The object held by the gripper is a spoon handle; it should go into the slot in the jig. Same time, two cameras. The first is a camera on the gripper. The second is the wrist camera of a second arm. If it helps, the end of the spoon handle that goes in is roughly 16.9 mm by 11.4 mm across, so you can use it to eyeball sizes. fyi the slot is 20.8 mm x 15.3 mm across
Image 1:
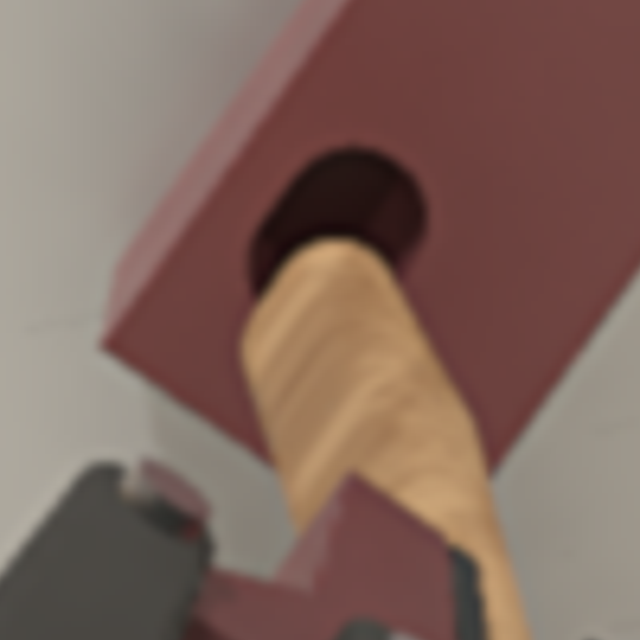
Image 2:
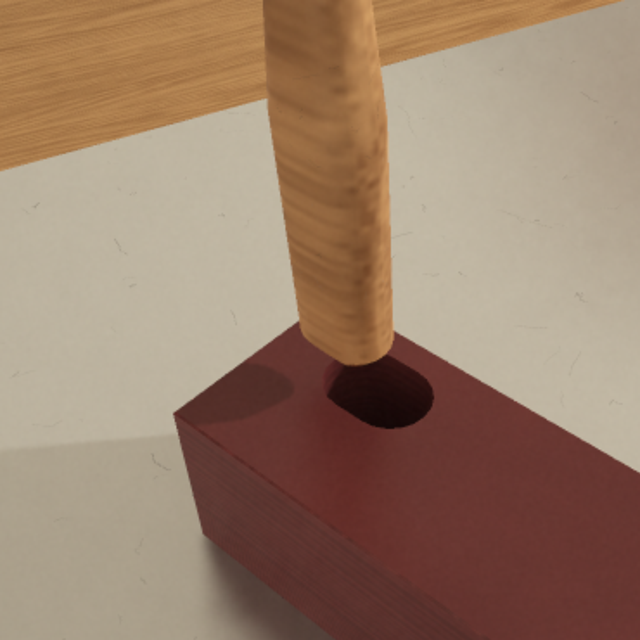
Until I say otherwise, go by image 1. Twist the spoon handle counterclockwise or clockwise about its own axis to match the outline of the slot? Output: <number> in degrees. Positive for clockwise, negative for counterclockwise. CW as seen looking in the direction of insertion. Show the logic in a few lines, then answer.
Across its leading end, its midline runs from (284, 355) to (343, 270)
Matched to the slot, that would run from (284, 355) to (343, 270)
So it's rolled about 0°
Answer: 0

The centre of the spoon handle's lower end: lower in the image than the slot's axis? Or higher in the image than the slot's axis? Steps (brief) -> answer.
Leading end at (313, 313), slot at (337, 242)
Gap along the axis ≈ 7.0 mm
Pushed straight in, it lands at (311, 295)
Its miss has a component of 52.9 px down in the image
Scale that way ≈ 9.84 px/mm
Offset = 52.9 / 9.84 = 5.4 mm
Answer: Lower

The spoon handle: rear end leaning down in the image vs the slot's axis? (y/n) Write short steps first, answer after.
Leading end at (313, 313)
30 mm back along its center line: (356, 413)
If it were straight, that would be at (326, 402)
The difference has a component of 11.6 px down in the image
At about 11.61 px/mm, that's 11.6 / 11.61 = 1.0 mm
Its rear end leans asin(1.0 / 30) = 2° that way, so its leading end points up in the image
Answer: Yes
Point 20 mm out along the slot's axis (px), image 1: (347, 290)
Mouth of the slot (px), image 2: (377, 387)
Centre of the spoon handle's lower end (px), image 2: (347, 346)
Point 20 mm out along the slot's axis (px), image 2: (378, 300)
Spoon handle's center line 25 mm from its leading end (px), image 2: (337, 234)
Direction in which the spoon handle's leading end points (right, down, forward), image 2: [0.02, 0.60, 0.80]
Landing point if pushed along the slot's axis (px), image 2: (348, 375)

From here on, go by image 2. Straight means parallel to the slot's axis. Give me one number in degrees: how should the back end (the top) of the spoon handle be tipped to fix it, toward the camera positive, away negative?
-5°

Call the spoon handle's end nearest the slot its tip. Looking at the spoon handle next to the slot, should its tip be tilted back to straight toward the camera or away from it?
Its tip should be tilted back toward the camera.
